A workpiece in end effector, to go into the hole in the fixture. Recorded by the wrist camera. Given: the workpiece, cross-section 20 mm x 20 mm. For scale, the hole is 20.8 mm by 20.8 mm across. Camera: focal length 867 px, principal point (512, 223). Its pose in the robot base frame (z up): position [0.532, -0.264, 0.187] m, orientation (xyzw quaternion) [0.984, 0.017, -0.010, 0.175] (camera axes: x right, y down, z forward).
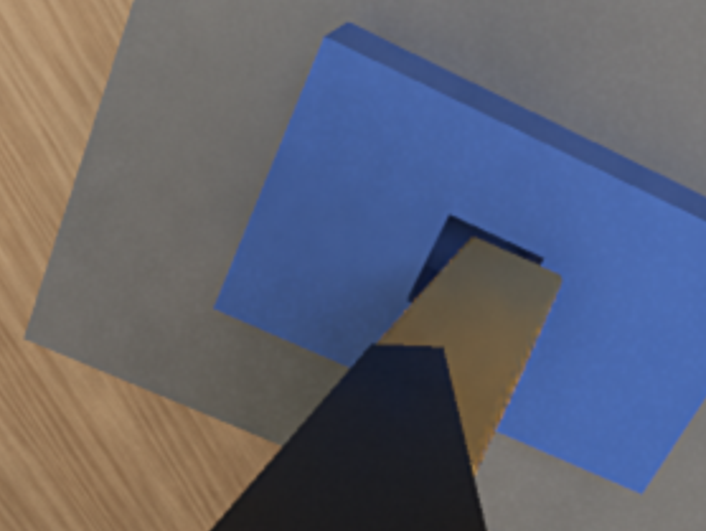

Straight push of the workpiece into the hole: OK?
Not yet. Swing the workpiece's tail end 11° right and 3° away from the camera, pivoting on its tip. Twist it 6° clockwise, as seen from its tail end. Move the workpiece 5 mm left and 2 mm towards the camera. Then push it straight in.
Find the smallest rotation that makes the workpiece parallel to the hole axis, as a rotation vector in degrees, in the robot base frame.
[4, 11, 0]
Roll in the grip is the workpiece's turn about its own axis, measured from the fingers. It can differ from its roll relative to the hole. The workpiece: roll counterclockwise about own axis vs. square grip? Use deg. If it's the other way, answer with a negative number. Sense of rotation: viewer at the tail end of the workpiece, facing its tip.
-16
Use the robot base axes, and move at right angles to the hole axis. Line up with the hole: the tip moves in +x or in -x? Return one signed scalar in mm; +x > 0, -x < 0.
-5
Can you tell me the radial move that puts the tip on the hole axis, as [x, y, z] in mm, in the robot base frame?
[-5.1, 2.7, 0.0]
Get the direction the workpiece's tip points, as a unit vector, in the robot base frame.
[0.18, -0.07, -0.98]
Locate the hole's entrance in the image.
(474, 279)
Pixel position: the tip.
(499, 299)
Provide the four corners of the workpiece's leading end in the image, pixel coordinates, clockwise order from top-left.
(470, 235), (564, 276), (527, 362), (437, 321)
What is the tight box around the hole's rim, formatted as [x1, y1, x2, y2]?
[406, 213, 544, 342]
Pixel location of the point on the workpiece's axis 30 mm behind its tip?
(459, 362)
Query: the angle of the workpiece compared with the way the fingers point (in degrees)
15°
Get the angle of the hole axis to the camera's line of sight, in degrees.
24°
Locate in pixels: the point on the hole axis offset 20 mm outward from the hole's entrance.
(467, 325)
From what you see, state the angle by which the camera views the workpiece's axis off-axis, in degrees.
24°
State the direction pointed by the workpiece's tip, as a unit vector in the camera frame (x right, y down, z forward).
[0.21, -0.27, 0.94]
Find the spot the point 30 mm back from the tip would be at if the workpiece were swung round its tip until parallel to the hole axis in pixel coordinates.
(492, 377)
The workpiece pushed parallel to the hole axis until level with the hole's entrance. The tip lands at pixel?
(499, 293)
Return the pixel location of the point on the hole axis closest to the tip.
(473, 285)
